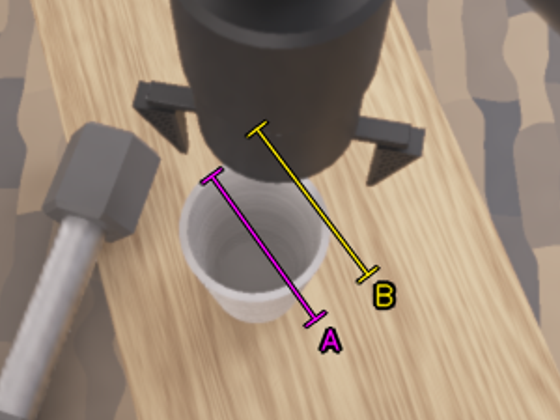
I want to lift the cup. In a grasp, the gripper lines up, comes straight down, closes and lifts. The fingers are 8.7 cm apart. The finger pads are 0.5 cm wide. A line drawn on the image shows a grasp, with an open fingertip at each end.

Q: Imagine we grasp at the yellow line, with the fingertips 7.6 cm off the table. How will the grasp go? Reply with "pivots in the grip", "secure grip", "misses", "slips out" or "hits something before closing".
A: slips out
